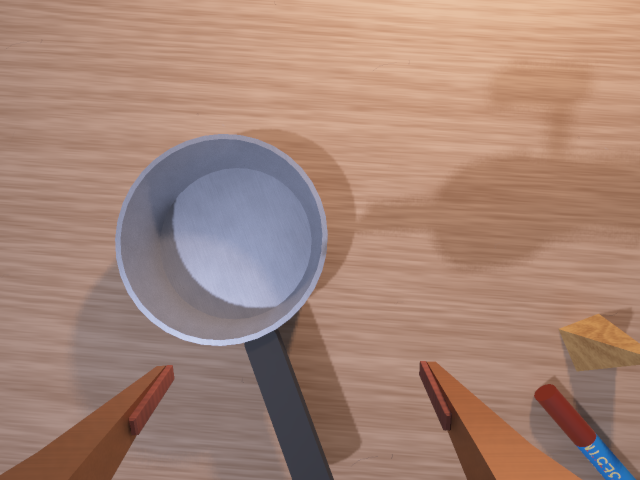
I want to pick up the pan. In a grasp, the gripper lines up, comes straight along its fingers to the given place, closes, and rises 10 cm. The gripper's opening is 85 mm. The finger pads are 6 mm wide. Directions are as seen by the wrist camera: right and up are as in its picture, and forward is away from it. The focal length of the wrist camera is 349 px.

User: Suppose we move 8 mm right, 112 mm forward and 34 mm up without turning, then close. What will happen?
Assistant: It swings in the fingers, since they grip too far from its center of mass.
